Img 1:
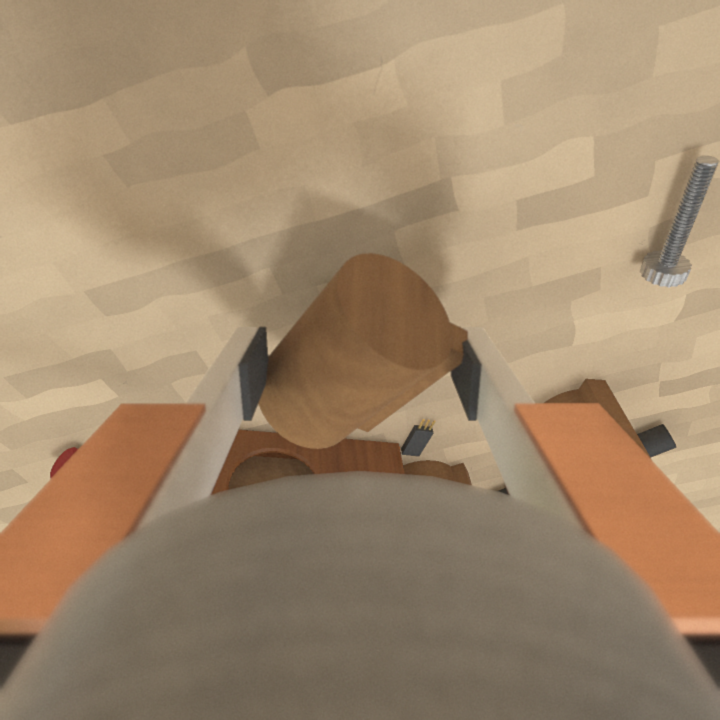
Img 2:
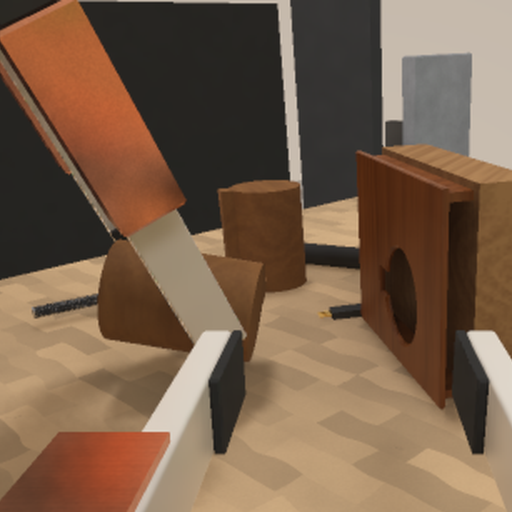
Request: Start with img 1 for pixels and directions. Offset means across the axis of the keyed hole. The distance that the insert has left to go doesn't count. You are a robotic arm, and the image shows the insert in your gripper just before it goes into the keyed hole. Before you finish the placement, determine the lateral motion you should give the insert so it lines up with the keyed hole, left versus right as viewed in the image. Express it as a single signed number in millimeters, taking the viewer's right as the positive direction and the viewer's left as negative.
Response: -1.9 mm
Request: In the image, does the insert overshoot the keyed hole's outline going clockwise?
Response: Yes.
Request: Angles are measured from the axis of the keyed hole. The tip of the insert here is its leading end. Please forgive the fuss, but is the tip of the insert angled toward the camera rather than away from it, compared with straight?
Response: No
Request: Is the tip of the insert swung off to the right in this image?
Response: No.
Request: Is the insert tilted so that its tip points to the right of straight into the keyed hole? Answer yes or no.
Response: no
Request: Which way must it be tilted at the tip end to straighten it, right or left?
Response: right
